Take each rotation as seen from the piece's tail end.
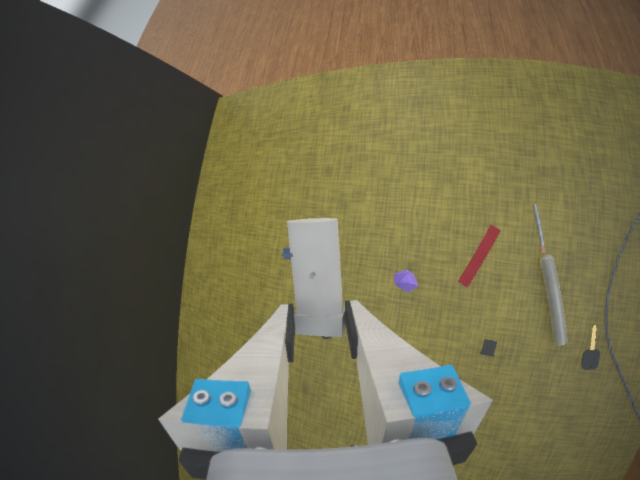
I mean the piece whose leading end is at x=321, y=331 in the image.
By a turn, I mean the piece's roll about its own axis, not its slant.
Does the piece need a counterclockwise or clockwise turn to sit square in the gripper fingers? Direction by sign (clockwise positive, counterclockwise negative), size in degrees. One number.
-15
